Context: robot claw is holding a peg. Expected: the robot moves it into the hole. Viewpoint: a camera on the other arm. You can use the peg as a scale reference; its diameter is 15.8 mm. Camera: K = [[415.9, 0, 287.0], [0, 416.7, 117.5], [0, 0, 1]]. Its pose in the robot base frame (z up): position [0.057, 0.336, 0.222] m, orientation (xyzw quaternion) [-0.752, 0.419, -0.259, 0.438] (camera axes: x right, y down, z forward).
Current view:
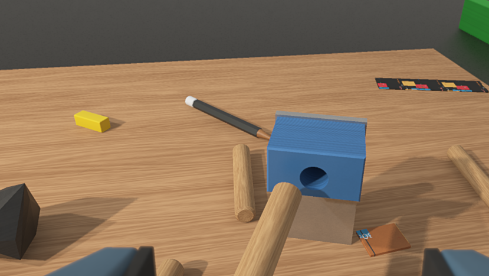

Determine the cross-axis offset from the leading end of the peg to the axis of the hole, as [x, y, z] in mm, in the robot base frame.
[4.9, -11.6, 1.6]

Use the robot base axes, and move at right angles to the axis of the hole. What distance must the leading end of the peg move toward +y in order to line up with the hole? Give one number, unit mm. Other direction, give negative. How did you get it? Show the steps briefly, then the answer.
Move to the right ≈ 12.3 mm, along [0.39, -0.92, -0.10]
Move away from the viewer ≈ -2.9 mm, along [-0.04, 0.10, -0.99]
y: 12.3 × -0.92 + -2.9 × 0.1 = -11.6 mm
Answer: -11.6

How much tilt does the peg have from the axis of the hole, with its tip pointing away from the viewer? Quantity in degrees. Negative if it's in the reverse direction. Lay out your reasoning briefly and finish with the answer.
If it were straight, the peg would be seen about 39° from end-on
It's seen about 48° from end-on
Its tail end leans 48 - 39 = 9° away from the viewer, so its tip points toward the viewer
Answer: -9

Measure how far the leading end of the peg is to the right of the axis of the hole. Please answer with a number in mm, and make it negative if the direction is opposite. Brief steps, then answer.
Tip at [288, 191], hole at [313, 178]
Gap along the axis ≈ 11.0 mm
Pushed straight in, it lands at [291, 178]
Its miss has a component of 22.2 px to the left
Scale that way ≈ 1.8 px/mm
Offset = 22.2 / 1.8 = 12.3 mm
Answer: -12.3

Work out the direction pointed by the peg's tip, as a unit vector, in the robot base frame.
[0.96, 0.24, 0.12]

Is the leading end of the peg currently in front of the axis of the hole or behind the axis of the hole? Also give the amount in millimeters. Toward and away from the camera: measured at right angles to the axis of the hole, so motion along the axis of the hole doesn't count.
2.9 mm behind

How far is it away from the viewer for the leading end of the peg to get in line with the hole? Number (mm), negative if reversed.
-2.9
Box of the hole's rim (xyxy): [299, 166, 328, 190]
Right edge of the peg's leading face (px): [299, 194]
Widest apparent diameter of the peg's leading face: 22 px
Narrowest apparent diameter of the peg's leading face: 15 px
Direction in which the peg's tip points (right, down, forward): [0.29, -0.56, 0.78]
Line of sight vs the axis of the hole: 37 degrees
